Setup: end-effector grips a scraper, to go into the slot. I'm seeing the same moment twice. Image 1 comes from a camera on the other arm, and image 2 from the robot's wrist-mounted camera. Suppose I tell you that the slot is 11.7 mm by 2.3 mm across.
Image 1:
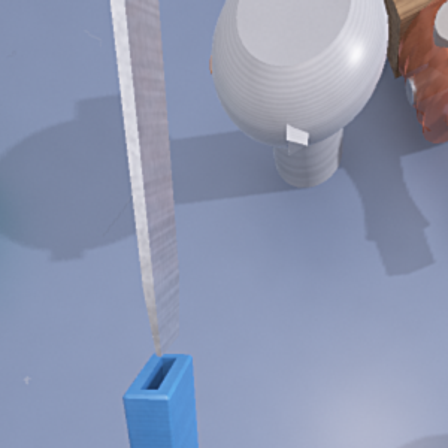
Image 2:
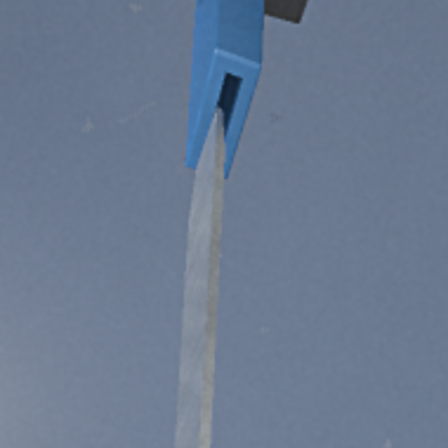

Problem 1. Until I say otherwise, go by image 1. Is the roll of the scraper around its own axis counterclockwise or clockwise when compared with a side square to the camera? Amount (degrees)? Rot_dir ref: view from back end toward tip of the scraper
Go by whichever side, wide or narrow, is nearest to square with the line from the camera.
clockwise, 18°

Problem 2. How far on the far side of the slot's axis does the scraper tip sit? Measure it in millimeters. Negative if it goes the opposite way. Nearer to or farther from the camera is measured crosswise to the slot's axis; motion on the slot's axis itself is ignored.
-0.4

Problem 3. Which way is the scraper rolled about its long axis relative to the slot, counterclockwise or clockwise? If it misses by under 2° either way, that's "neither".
clockwise
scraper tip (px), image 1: (168, 345)
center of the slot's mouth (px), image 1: (159, 372)
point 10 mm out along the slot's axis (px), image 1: (151, 294)
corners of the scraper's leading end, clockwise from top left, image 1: (174, 335), (178, 335), (161, 356), (156, 356)
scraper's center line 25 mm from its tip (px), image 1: (145, 104)
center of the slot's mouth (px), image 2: (221, 120)
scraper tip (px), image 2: (208, 138)
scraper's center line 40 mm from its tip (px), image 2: (194, 399)
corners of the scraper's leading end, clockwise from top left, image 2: (217, 106), (221, 108), (201, 168), (196, 166)
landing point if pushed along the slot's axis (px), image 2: (210, 116)
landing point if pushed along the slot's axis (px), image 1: (170, 373)

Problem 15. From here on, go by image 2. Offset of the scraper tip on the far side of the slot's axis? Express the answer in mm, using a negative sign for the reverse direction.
-0.4
